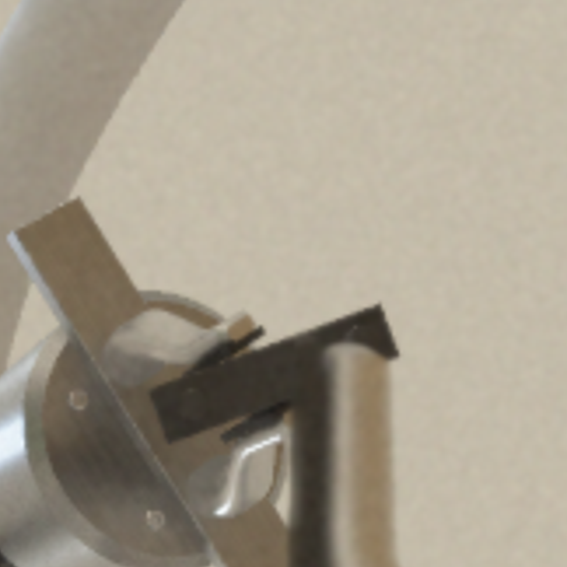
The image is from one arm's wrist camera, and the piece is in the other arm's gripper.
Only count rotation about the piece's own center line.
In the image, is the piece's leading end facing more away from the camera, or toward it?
toward

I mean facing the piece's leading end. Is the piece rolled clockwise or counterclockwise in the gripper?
clockwise

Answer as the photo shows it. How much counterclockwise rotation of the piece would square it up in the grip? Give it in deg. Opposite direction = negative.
12

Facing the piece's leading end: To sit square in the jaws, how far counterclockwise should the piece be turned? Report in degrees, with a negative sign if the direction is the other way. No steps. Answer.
12
